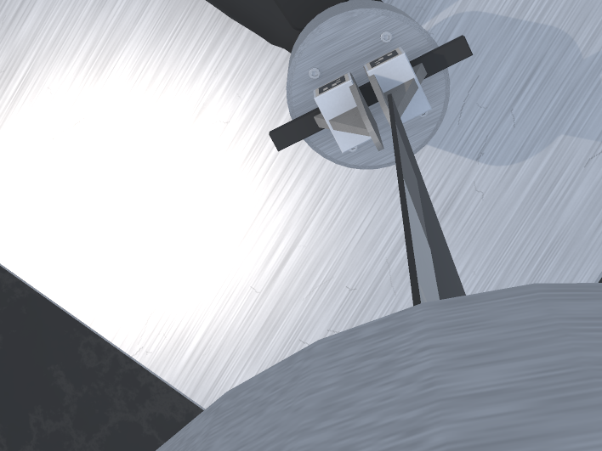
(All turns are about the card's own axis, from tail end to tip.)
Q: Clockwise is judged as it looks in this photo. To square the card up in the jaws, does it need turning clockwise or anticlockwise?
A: clockwise
